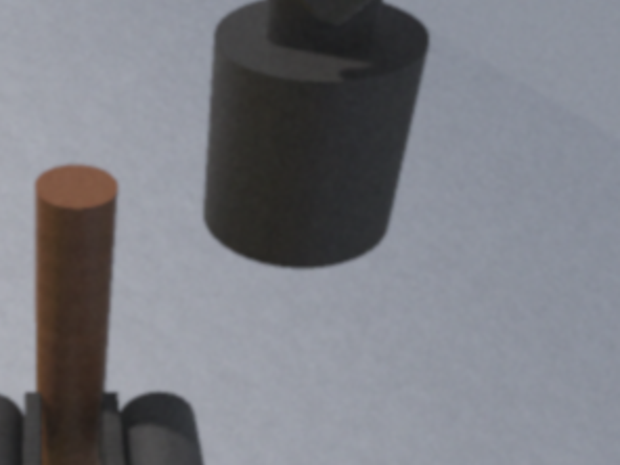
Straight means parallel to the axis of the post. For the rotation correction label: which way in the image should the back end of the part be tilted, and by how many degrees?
Right, 4°
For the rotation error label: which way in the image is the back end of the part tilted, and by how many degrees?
Left, 4°
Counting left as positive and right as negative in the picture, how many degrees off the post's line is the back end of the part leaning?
4°
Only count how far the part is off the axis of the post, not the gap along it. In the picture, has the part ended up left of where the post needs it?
No
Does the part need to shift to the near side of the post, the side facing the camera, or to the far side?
far
